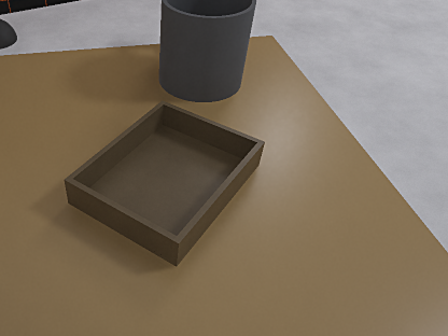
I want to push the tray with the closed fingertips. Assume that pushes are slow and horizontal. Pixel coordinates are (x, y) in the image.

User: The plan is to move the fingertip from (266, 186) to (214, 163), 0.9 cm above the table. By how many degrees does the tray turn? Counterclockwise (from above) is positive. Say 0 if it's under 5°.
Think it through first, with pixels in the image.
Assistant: In the image, it goes mostly left.
The center of mass is at (168, 176).
The push's line passes above the center of mass.
Pushing left, above the center of mass, turns it counterclockwise.
Answer: 14
